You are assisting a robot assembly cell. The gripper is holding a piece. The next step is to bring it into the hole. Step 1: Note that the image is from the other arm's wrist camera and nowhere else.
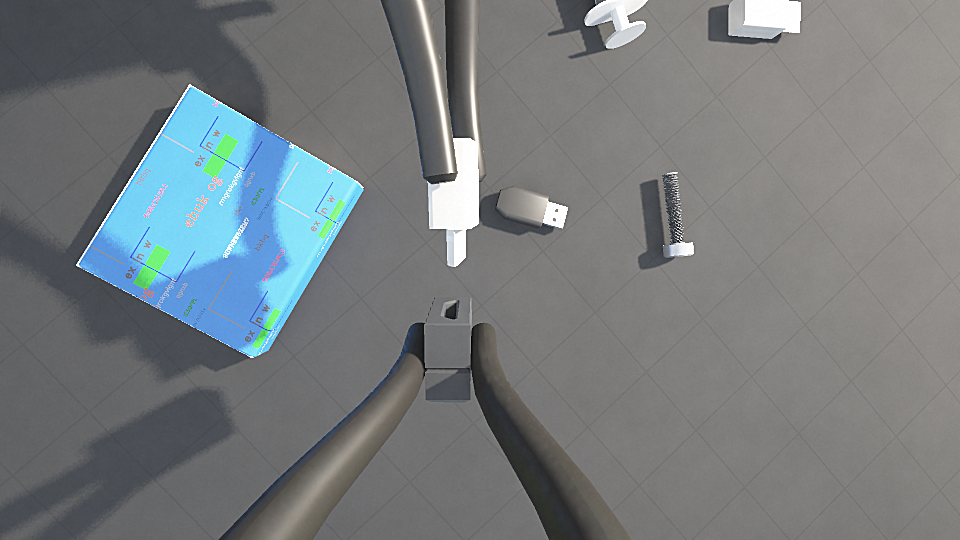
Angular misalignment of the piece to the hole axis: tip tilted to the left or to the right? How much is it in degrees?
1° right
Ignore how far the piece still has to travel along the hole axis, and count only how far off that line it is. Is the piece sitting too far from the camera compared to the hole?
Yes
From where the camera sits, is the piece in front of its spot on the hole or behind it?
behind
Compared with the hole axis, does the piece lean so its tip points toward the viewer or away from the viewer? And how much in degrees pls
0°
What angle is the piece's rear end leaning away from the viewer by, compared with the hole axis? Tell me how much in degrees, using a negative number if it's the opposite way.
0
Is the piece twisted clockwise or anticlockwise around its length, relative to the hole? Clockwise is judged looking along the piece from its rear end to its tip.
clockwise
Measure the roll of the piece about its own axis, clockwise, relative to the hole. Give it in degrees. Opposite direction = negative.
+9
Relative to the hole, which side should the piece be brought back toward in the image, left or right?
Left
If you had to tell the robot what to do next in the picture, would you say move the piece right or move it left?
I'd say move it left.
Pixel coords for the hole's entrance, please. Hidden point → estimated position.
x=450, y=308
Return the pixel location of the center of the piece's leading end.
x=456, y=261
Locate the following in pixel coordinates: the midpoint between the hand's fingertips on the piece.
x=459, y=182
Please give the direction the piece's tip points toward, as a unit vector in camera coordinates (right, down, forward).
[0.01, 0.98, 0.20]
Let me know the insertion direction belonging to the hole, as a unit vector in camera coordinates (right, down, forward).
[-0.01, 0.98, 0.19]
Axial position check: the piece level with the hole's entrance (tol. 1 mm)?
no
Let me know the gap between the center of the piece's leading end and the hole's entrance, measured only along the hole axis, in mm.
12.2
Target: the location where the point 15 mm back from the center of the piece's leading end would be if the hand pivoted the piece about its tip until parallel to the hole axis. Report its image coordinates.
x=456, y=215
